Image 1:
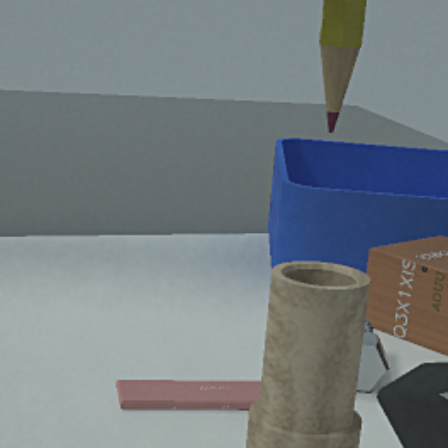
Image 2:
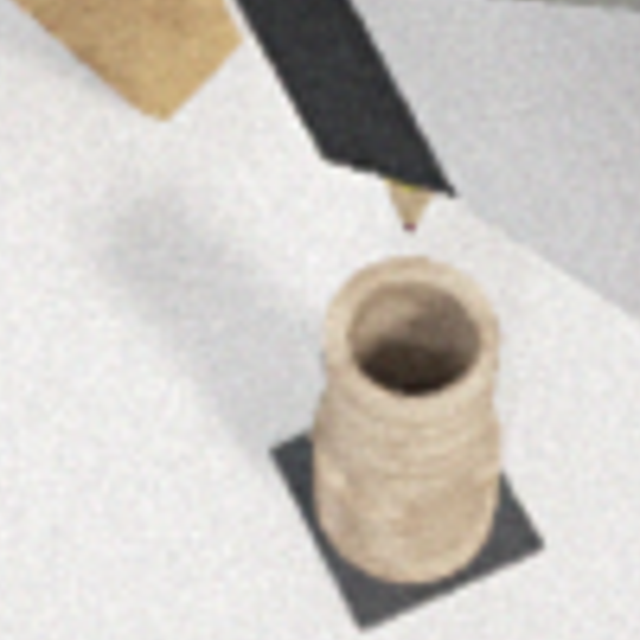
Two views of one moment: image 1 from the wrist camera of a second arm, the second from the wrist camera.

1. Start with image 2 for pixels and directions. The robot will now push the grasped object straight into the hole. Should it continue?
Yes. It's lined up and straight, so push it straight in.
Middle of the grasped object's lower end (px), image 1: [330, 132]
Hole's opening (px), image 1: [321, 274]
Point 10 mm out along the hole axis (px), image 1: [326, 225]
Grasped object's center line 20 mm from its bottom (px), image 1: [342, 22]
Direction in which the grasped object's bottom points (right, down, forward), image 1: [-0.08, 0.93, 0.37]
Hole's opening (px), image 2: [411, 333]
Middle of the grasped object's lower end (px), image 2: [410, 231]
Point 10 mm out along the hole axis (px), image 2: [413, 294]
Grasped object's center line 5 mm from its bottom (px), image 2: [410, 207]
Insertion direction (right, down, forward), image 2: [0.16, 0.57, 0.81]
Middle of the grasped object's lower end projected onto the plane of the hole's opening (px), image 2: [405, 345]
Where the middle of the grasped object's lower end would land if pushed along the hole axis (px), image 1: [315, 272]
